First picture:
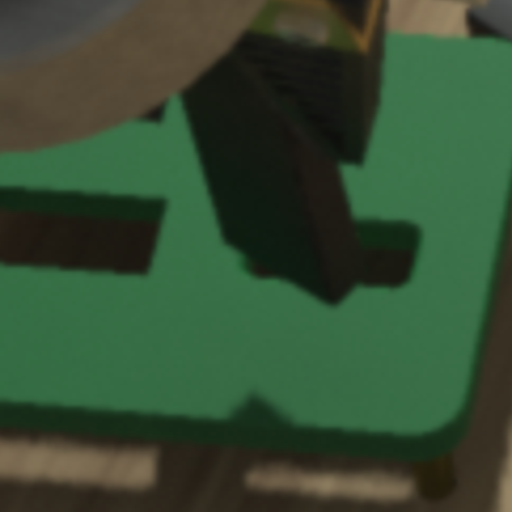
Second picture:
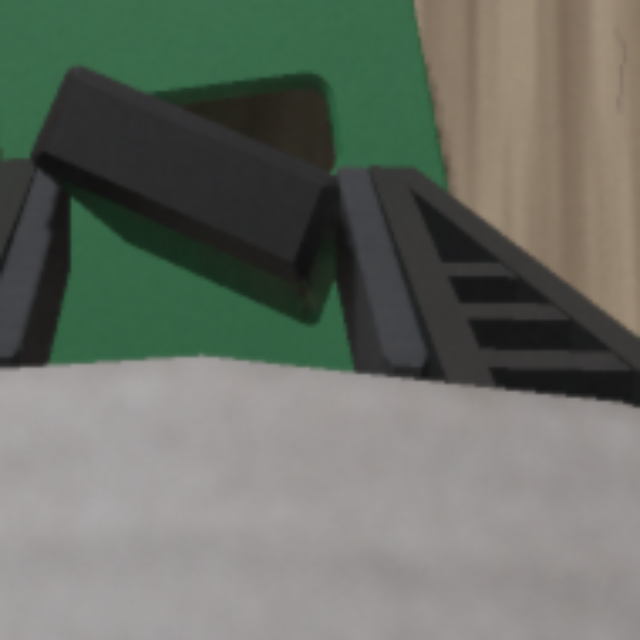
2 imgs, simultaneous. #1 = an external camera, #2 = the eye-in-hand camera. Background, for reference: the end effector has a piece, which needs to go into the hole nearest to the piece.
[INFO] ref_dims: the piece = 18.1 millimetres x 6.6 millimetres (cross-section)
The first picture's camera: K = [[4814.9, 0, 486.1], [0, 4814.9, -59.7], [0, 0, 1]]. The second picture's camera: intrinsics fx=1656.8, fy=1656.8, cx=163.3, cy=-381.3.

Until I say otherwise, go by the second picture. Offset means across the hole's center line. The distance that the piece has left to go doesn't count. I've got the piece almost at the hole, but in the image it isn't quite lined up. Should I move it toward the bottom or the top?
top

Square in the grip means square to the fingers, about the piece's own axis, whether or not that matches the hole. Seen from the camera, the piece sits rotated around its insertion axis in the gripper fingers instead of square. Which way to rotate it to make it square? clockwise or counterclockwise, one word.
counterclockwise

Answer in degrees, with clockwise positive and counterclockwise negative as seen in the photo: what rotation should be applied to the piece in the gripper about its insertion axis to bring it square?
-22°

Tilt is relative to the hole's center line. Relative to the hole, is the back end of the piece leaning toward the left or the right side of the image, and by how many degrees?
Toward the left side, 3 degrees

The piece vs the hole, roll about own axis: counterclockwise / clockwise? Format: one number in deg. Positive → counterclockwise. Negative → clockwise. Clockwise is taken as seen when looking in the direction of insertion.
-30

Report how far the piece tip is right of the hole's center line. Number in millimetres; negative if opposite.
0.6
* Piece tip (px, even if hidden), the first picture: [296, 261]
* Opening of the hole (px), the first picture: [330, 250]
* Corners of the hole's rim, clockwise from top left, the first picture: [254, 213], [421, 226], [408, 287], [239, 274]
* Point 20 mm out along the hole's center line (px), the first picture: [309, 146]
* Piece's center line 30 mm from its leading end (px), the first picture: [250, 98]
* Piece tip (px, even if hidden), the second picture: [231, 246]
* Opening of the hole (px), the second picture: [224, 139]
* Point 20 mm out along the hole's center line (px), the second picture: [220, 101]
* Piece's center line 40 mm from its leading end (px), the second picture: [192, 185]
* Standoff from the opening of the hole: 11.6 mm
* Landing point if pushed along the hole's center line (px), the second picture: [233, 259]
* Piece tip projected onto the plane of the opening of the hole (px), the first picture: [308, 320]
